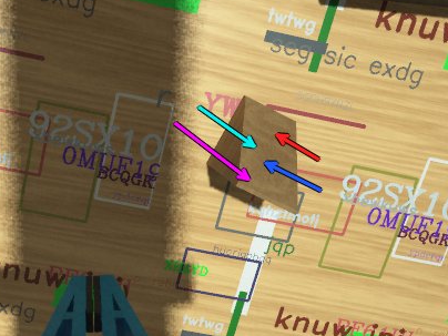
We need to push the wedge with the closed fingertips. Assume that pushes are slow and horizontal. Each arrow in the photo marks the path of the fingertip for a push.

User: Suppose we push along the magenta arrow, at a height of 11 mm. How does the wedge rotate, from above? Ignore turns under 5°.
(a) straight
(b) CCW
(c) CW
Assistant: b
